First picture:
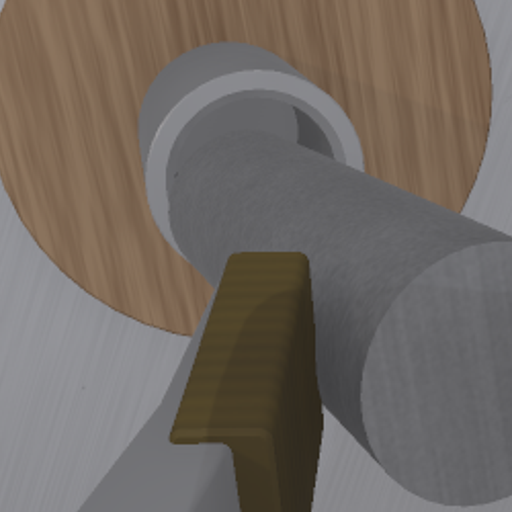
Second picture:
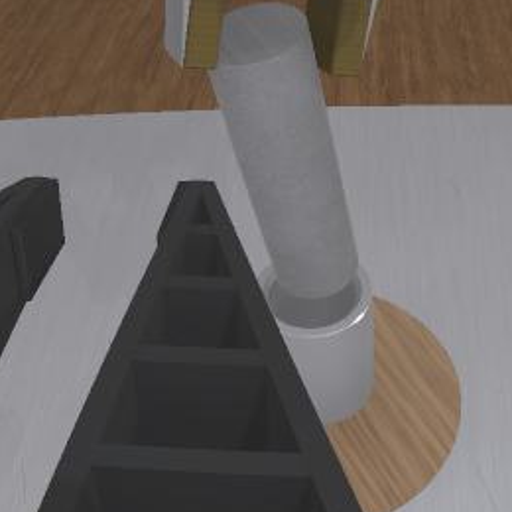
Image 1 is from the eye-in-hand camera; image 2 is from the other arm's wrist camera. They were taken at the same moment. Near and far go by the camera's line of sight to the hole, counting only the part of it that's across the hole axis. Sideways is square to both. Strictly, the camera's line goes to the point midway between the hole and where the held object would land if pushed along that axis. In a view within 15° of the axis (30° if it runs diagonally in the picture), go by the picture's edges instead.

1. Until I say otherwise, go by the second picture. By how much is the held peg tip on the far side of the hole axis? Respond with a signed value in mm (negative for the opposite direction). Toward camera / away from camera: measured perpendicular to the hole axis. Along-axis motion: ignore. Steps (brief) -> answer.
The second picture: tip at (316, 265), hole at (311, 290)
The first picture: tip at (247, 206), hole at (258, 178)
Let g be the gap along the axis, d the offset away from the second picture's camera, and s the offset to the right in the second picture
s ≈ 2.5 mm
In the second picture it looks 9.1 mm out along the axis: 0.69 g + 0.72 d = 9.1
In the first picture it looks -4.6 mm across the axis (right is positive): -0.66 d - 0.75 s = -4.6
Solving: g = 8.9 mm, d = 4.1 mm
Answer: 4.1
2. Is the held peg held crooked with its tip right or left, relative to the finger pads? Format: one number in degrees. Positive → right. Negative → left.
26
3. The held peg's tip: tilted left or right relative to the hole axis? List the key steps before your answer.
Tip at (316, 265)
50 mm back along its center line: (289, 165)
If it were straight, that would be at (308, 154)
The difference has a component of 19.9 px left
At about 3.12 px/mm, that's 19.9 / 3.12 = 6.4 mm
Its rear end leans asin(6.4 / 50) = 7° that way, so its tip points right
Answer: Right
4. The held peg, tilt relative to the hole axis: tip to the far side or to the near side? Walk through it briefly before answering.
If it were straight, the held peg would be seen about 45° from end-on
It's seen about 41° from end-on
Its rear end leans 45 - 41 = 4° to the near side, so its tip points to the far side
Answer: Far side
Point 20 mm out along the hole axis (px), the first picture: (273, 202)
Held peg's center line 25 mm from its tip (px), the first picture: (285, 233)
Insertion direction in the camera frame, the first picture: [-0.31, -0.22, 0.93]
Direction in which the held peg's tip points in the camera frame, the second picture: [0.15, 0.66, 0.74]
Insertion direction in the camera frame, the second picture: [0.03, 0.73, 0.68]
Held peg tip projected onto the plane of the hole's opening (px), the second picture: (318, 282)
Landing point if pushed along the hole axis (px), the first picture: (242, 196)
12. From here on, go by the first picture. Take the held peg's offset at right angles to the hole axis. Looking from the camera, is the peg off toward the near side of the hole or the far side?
Far side
